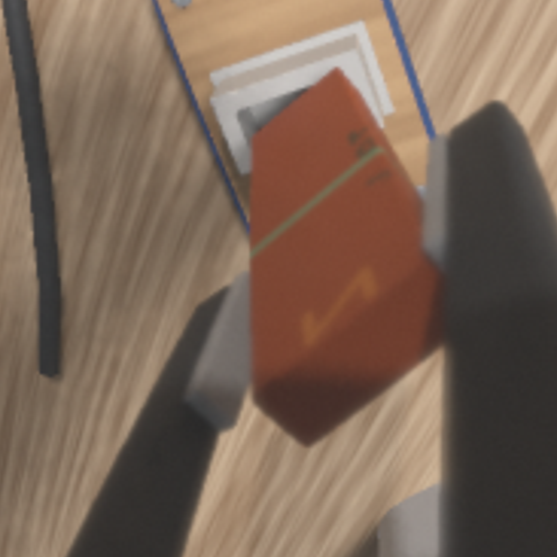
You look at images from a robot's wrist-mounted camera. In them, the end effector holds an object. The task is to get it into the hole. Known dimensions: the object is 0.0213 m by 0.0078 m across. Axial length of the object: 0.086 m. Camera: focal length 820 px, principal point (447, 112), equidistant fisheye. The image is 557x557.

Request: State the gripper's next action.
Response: Tilt the object's back end 6 degrees left and 5 degrees to the far side, pivoting on its tip. Turn it 20 degrees clockwise, as seen from its back end. Move the object 2.0 mm left and 1.4 mm to the far side. Then push it straight in.

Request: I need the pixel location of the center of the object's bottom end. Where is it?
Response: (306, 117)

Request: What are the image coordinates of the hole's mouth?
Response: (296, 114)

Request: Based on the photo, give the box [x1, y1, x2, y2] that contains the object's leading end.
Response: [249, 64, 364, 169]

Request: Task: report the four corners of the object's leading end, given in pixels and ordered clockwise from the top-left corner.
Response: (249, 139), (337, 64), (364, 96), (276, 169)

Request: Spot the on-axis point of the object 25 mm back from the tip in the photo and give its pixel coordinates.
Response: (315, 156)

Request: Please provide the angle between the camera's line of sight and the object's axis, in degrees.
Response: 14 degrees

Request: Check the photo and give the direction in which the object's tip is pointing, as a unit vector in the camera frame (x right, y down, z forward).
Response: [-0.22, -0.23, 0.95]

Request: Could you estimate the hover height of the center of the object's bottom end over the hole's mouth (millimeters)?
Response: 5.1 mm

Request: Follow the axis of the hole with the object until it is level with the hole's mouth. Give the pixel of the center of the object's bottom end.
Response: (308, 109)

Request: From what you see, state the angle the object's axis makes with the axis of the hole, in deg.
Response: 8 degrees
